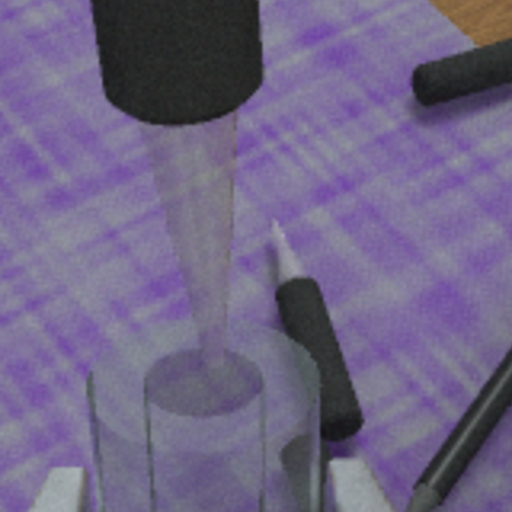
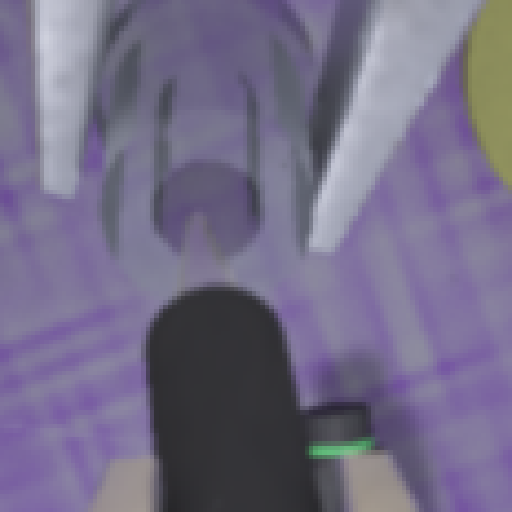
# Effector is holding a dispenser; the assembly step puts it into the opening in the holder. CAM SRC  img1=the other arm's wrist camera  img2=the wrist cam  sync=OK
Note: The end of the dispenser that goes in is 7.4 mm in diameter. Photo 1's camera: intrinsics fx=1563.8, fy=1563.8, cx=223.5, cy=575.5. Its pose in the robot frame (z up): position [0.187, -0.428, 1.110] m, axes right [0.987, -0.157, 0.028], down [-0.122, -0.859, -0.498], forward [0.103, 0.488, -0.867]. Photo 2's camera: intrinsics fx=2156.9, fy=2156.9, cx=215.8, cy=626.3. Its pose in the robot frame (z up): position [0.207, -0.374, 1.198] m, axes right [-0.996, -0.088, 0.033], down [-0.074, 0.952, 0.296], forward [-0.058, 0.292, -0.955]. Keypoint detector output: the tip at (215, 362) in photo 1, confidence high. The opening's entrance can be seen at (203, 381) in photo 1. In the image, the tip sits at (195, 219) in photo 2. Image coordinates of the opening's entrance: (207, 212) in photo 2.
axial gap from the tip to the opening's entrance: 2 mm
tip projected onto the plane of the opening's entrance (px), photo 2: (195, 211)
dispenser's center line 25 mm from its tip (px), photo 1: (181, 59)
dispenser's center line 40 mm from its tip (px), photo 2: (232, 461)
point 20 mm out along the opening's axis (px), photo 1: (194, 147)

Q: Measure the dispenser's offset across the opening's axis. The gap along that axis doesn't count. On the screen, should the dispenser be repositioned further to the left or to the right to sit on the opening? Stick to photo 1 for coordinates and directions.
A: It should be repositioned further to the left.

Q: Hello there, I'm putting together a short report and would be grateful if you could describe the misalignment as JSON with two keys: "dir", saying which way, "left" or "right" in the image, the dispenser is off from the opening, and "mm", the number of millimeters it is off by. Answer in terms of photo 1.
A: {"dir": "right", "mm": 1}
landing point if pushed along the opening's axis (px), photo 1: (215, 379)
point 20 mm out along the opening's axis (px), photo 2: (207, 319)

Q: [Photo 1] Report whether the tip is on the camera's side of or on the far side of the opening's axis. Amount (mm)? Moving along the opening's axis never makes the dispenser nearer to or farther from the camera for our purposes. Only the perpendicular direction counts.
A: 0 mm

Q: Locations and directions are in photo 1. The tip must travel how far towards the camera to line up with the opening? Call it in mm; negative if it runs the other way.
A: 0

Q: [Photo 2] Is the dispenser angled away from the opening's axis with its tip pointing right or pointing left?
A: left

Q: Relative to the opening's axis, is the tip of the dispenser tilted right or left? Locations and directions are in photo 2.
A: left
